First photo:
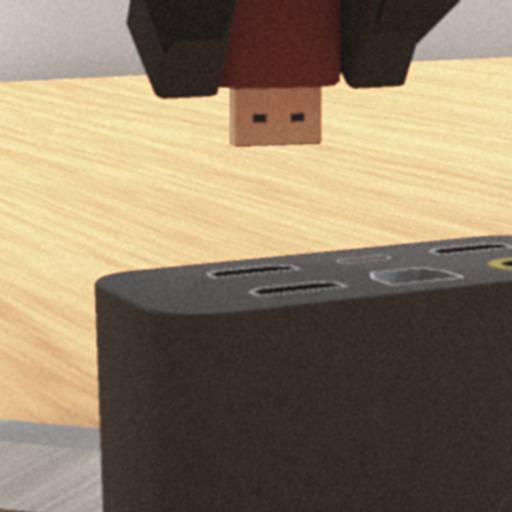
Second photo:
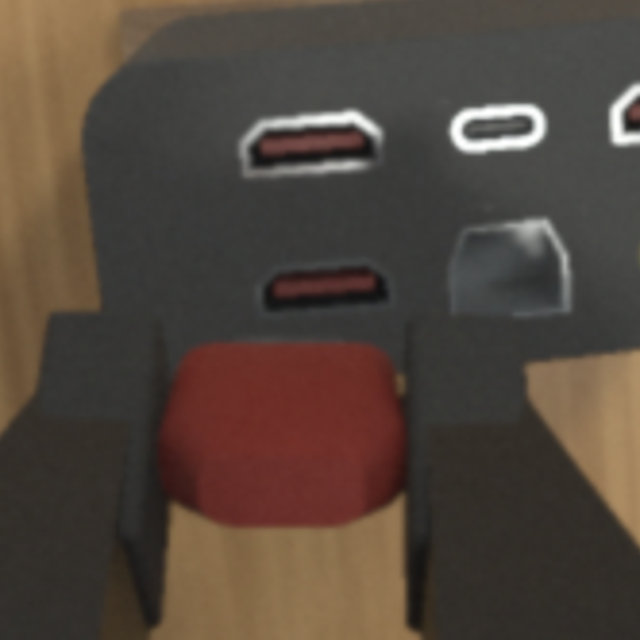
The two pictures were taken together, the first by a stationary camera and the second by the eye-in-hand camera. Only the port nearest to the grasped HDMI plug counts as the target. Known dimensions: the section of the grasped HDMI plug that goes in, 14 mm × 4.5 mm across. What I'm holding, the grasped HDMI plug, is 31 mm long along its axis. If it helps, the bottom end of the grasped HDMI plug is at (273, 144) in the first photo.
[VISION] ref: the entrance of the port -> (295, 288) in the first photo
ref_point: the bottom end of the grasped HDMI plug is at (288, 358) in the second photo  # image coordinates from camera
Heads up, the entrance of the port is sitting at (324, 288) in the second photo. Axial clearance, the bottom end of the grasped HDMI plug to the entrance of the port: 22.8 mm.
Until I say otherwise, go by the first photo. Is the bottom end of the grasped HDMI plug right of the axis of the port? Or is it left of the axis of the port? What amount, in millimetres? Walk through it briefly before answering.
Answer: Tip at (273, 144), port at (295, 288)
Gap along the axis ≈ 22.8 mm
Pushed straight in, it lands at (276, 290)
Its miss has a component of 19.4 px left
Scale that way ≈ 6.42 px/mm
Offset = 19.4 / 6.42 = 3.0 mm
Answer: left, 3.0 mm
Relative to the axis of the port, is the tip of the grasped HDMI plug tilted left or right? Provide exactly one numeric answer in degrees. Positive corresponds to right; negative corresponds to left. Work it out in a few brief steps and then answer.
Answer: Tip at (273, 144)
20 mm back along its center line: (273, 12)
If it were straight, that would be at (271, 12)
The difference has a component of 2.2 px right
At about 6.64 px/mm, that's 2.2 / 6.64 = 0.3 mm
Its tail end leans asin(0.3 / 20) = 1° that way, so its tip points left
Answer: -1
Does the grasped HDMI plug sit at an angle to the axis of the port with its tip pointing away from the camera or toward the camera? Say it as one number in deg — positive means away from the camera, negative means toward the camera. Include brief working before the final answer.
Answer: If it were straight, the grasped HDMI plug would be seen about 83° from end-on
It's seen about 84° from end-on
Its tail end leans 84 - 83 = 1° away from the camera, so its tip points toward the camera
Answer: -1
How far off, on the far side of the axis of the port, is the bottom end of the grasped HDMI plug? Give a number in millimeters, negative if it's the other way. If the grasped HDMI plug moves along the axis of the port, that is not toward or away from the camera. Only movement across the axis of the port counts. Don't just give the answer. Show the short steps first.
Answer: The first photo: tip at (273, 144), port at (295, 288)
The second photo: tip at (288, 358), port at (324, 288)
Let g be the gap along the axis, d the offset away from the first photo's camera, and s the offset to the right in the first photo
s ≈ -3.0 mm
In the first photo it looks 22.1 mm out along the axis: 0.98 g + 0.2 d = 22.1
In the second photo it looks 7.1 mm out along the axis: 0.3 g - 0.91 d + 0.3 s = 7.1
Solving: g = 22.8 mm, d = -1.3 mm
Answer: -1.3
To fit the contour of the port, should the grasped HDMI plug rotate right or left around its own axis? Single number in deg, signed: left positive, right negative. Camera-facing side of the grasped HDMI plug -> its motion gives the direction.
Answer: -5
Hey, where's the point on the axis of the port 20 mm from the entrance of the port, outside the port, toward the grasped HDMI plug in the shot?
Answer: (293, 161)
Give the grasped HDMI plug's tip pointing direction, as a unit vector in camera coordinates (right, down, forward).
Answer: [-0.01, 0.98, 0.20]
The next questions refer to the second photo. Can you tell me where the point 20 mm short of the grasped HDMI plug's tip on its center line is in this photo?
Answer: (284, 437)
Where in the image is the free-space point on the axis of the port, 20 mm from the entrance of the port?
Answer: (322, 346)
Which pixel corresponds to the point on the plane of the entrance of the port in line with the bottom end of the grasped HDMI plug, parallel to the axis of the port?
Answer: (295, 290)
